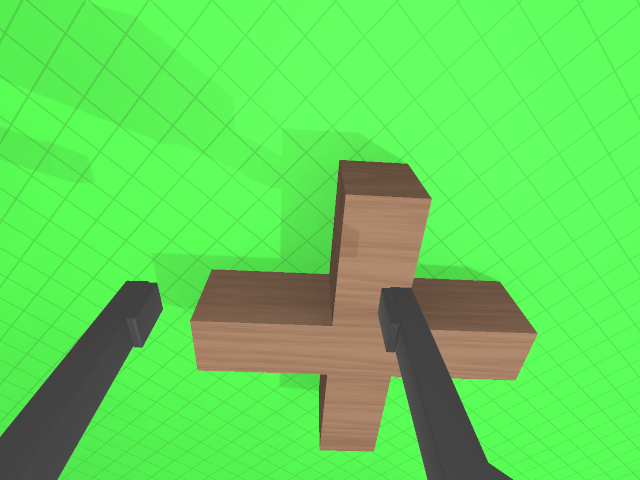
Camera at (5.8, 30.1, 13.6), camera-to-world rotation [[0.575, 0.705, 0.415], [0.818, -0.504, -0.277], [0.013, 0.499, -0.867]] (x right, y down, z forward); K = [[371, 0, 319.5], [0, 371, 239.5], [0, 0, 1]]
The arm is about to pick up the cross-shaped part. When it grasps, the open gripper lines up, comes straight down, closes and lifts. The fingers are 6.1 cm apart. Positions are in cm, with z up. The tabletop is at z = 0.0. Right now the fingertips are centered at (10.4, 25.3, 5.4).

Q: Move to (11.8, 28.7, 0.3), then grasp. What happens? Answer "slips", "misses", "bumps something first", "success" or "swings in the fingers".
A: success
